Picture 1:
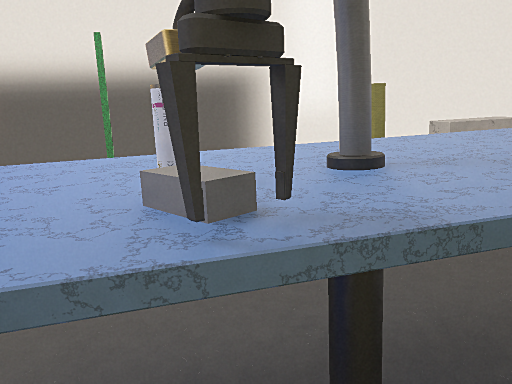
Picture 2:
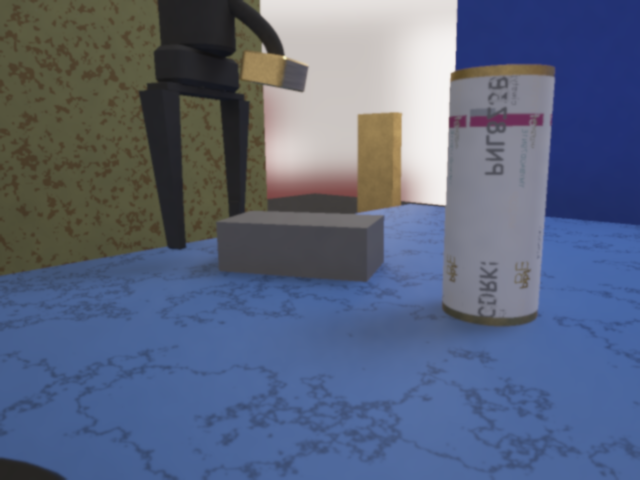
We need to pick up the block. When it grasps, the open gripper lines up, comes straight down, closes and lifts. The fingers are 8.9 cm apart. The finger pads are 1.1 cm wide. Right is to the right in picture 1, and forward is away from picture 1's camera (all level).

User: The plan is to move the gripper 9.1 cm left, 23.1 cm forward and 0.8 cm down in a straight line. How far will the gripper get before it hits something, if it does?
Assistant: About 8.4 cm
